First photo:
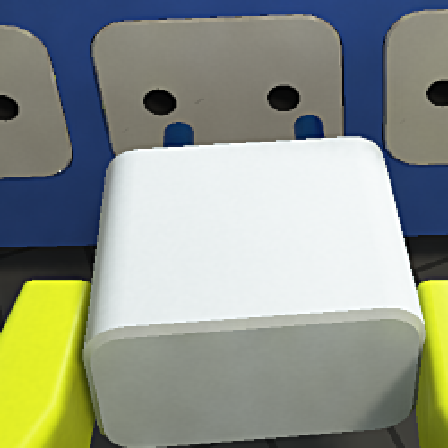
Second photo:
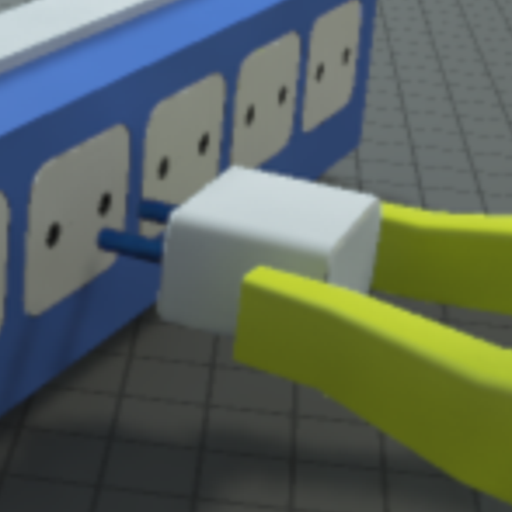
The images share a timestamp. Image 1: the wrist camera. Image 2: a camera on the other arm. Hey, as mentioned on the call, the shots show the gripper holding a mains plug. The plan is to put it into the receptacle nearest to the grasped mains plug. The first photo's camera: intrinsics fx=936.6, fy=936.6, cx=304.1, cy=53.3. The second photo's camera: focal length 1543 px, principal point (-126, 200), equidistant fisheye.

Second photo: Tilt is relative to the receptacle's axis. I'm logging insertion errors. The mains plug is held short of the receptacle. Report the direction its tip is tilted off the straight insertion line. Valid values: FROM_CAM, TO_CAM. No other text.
TO_CAM
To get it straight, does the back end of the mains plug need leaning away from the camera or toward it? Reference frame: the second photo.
Toward the camera
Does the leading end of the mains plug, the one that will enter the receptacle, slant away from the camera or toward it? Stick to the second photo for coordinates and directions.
toward
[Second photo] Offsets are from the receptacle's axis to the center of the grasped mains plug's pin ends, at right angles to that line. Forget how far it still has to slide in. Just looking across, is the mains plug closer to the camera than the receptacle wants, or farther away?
farther away
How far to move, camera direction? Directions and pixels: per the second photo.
3 mm toward the camera.
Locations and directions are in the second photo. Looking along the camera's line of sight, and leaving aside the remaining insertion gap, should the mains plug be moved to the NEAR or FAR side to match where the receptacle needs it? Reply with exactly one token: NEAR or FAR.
NEAR
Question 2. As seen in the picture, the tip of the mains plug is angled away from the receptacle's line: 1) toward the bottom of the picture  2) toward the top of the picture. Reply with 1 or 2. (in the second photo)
1
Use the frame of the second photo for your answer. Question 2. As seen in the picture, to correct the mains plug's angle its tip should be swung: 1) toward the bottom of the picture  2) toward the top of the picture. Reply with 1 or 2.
2
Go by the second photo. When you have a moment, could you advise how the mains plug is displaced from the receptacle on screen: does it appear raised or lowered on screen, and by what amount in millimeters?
Raised, 1 mm
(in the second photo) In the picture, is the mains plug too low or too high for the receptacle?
It's too high in the picture.
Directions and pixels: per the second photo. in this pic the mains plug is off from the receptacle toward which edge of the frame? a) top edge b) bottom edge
a
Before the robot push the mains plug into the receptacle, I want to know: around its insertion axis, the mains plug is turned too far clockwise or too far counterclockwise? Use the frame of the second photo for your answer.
Too far clockwise
